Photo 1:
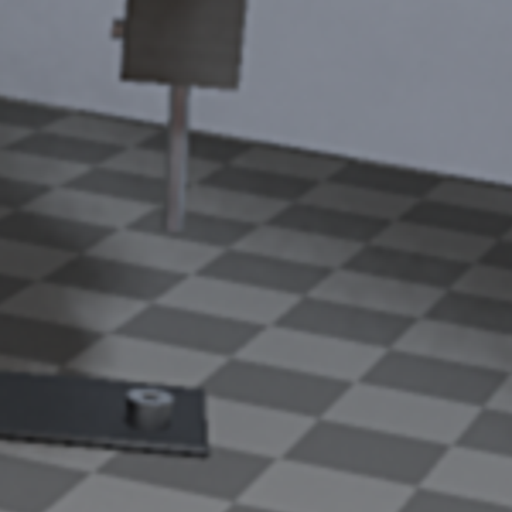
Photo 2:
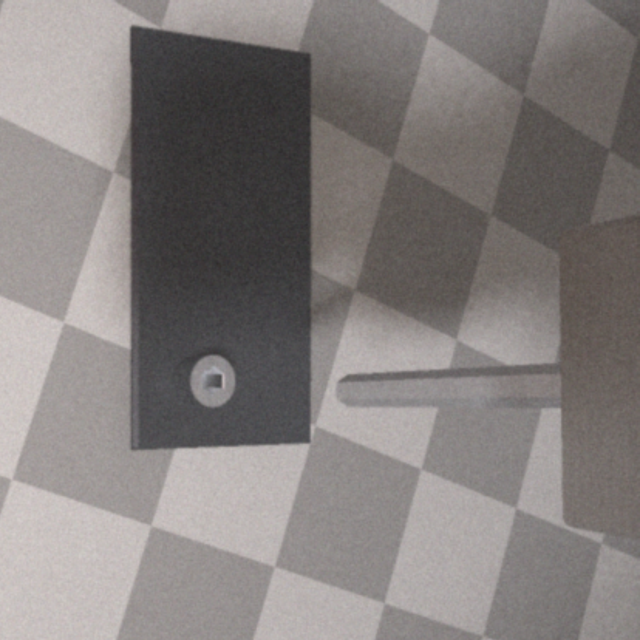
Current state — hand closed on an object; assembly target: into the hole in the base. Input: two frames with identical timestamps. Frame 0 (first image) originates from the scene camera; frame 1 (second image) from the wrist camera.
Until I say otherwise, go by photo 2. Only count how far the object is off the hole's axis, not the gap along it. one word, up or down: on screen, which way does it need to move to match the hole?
up

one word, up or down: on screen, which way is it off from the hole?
down

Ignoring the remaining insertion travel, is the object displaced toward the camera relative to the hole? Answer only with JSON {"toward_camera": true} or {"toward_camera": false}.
{"toward_camera": true}

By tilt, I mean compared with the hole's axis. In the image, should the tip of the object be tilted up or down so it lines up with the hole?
up

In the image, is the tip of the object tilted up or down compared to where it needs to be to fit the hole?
down
